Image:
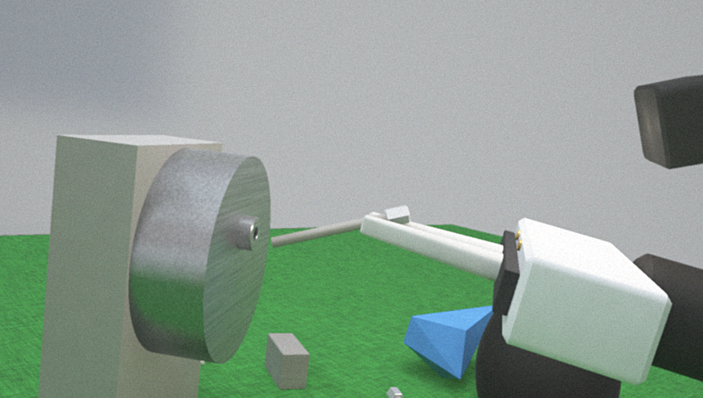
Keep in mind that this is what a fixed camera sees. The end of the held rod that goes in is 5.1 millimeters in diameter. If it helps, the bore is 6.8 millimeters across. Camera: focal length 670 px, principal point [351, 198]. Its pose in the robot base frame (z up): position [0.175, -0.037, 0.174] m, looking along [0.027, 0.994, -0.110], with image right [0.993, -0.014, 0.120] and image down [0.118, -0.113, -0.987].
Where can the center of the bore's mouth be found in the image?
[255, 234]
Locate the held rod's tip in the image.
[272, 242]
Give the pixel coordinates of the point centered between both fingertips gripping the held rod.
[365, 222]
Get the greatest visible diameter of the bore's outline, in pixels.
14 px
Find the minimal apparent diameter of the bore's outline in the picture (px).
4 px
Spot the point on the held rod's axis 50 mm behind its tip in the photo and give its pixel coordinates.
[375, 220]
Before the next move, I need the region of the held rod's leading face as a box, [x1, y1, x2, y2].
[271, 237, 273, 248]
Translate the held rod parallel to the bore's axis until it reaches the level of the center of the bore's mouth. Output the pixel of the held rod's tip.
[255, 240]
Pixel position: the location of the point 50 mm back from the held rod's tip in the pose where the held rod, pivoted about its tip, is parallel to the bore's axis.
[376, 258]
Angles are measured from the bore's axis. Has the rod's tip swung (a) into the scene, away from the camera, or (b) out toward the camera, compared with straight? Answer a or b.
b
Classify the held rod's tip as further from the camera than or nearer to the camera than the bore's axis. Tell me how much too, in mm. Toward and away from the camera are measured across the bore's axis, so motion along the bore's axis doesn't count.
Further, 1.3 mm
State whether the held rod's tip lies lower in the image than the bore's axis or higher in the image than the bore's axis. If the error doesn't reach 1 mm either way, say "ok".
Lower
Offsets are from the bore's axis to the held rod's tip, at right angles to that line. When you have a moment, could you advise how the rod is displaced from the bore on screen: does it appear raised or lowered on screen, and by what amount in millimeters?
Lowered, 2.9 mm
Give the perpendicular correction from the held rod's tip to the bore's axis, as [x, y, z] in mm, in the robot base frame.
[-0.1, -0.7, 3.1]
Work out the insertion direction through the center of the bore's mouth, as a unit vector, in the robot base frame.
[-0.99, 0.16, 0.00]
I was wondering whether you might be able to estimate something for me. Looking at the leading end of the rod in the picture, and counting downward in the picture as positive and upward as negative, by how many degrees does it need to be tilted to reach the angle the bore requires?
-20°
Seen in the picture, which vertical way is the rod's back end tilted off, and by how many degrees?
Up, 20°
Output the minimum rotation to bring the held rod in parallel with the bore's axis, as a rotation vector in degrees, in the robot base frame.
[3, 19, -11]
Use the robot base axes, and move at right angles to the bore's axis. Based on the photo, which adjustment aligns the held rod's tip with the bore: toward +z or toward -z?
+z
